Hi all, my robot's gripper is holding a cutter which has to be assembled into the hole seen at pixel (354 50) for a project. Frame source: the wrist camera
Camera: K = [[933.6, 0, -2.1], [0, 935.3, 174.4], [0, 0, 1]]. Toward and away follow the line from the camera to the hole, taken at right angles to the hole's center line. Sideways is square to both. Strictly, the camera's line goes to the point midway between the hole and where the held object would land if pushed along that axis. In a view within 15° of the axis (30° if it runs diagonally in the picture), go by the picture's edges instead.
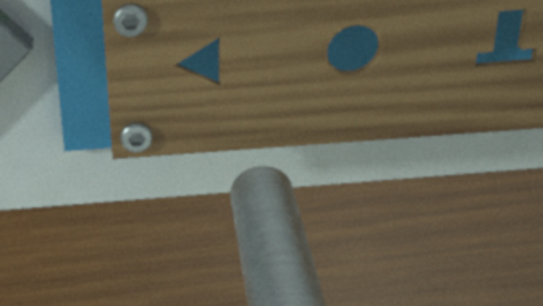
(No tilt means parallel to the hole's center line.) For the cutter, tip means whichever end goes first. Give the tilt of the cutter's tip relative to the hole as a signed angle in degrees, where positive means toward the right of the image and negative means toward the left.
+3°

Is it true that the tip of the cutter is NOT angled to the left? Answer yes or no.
yes

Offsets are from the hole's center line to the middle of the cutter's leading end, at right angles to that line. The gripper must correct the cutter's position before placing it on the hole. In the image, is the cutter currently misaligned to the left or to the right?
To the left

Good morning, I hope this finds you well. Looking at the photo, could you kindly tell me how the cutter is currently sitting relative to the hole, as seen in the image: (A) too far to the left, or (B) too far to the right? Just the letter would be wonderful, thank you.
A

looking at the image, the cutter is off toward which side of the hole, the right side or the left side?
the left side
